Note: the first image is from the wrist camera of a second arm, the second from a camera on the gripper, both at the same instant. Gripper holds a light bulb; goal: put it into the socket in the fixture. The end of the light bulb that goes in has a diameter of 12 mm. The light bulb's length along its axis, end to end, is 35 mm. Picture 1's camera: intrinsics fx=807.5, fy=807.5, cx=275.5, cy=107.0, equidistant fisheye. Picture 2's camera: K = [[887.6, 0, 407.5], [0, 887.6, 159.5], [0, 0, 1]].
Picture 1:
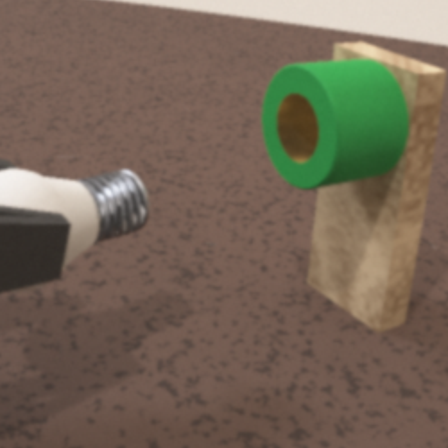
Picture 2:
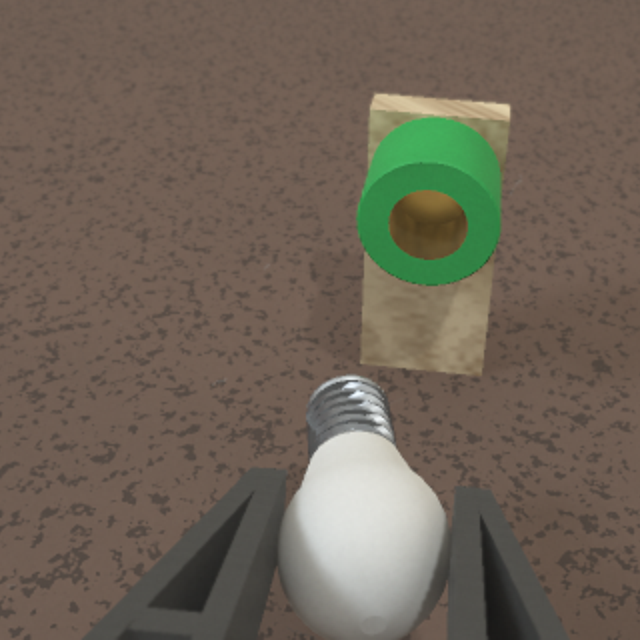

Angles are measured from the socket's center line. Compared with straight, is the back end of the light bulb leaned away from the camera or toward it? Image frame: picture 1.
Toward the camera
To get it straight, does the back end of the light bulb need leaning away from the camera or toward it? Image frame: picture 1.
Away from the camera
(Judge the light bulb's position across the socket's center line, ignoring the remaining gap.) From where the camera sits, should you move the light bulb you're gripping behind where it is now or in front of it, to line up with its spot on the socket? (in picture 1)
In front
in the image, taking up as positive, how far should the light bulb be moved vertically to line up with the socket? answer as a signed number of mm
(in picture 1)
+8.6 mm
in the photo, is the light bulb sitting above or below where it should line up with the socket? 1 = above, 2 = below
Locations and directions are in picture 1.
2
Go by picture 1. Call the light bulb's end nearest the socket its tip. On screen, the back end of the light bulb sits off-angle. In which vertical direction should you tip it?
Up
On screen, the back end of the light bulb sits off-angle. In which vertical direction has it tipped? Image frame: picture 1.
Down
